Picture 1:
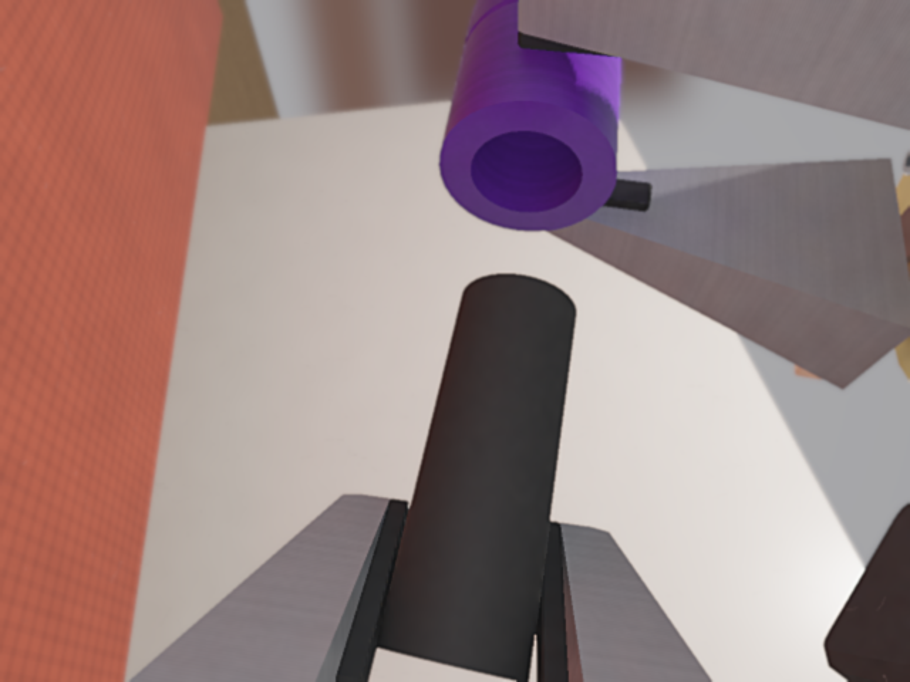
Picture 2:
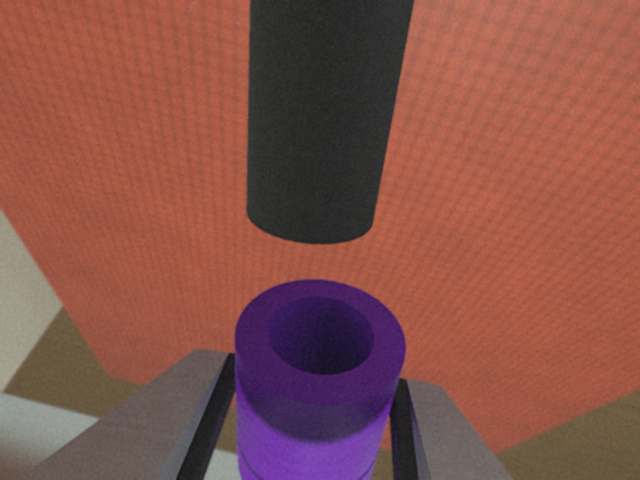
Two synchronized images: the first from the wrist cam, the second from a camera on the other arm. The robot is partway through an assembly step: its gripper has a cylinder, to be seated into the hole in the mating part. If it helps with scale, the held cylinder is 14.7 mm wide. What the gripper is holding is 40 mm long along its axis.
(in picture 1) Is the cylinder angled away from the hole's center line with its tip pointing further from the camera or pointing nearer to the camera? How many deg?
Further, 0.1°
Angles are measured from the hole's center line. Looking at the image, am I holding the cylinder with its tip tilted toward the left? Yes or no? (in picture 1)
No
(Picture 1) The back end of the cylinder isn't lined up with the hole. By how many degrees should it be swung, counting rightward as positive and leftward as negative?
+3.1°
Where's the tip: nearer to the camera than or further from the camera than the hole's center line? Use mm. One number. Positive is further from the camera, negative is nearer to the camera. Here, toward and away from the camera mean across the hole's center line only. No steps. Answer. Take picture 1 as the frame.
3
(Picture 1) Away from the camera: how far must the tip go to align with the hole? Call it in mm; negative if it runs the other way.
-3
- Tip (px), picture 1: (518, 307)
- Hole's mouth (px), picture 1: (525, 175)
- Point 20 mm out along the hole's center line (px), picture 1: (509, 297)
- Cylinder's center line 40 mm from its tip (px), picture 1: (451, 665)
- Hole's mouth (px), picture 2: (321, 331)
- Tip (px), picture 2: (310, 212)
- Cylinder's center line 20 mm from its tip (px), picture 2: (330, 18)
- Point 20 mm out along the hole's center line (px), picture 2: (337, 207)
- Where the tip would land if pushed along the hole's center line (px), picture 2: (299, 333)
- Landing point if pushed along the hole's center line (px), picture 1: (532, 191)
